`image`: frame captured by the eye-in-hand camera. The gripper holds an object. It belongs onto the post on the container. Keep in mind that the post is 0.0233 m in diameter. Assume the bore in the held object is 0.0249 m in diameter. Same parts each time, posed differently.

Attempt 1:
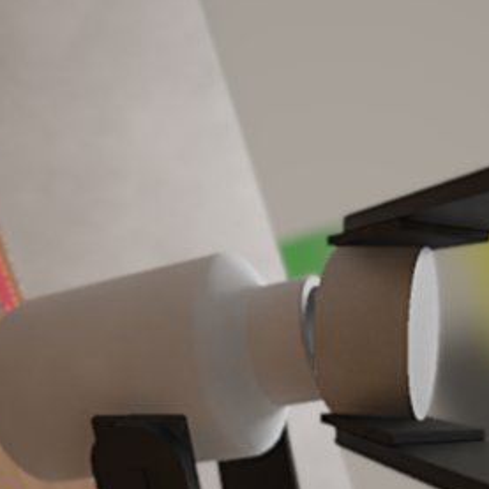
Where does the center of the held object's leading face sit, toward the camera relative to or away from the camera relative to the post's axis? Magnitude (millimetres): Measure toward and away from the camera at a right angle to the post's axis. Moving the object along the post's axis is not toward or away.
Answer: Toward, 5.6 mm
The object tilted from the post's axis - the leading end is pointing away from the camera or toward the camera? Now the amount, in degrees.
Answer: Away, 0.2 degrees
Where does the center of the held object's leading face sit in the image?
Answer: (339, 329)
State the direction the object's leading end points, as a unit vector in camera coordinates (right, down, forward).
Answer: [-0.96, -0.03, 0.29]

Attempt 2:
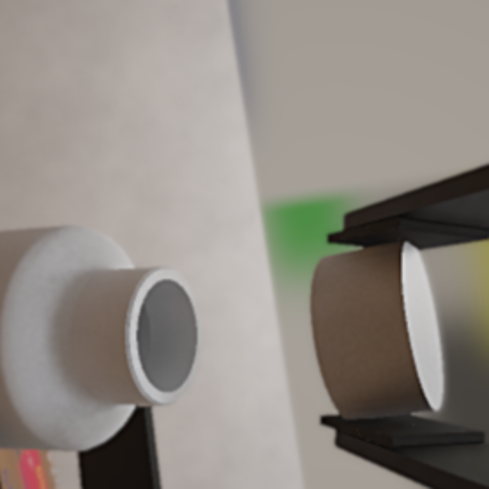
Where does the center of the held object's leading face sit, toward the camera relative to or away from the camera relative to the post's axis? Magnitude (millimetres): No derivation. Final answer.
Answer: Away, 12.7 mm
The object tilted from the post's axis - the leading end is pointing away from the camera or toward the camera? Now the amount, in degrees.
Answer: 0.0 degrees
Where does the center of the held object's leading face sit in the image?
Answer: (339, 337)
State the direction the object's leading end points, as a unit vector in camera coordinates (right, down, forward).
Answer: [-0.94, 0.17, 0.28]

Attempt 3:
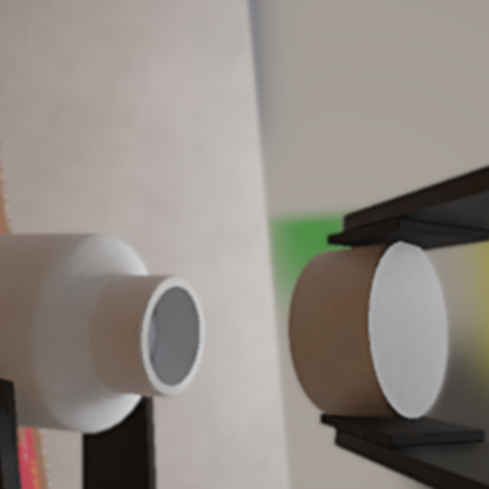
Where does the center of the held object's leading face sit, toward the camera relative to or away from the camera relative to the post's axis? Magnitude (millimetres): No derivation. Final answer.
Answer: Away, 0.1 mm
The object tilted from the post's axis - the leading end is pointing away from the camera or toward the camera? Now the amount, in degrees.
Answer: Away, 15.4 degrees
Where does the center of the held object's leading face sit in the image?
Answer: (335, 332)
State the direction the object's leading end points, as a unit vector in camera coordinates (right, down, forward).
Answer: [-0.84, 0.07, 0.53]
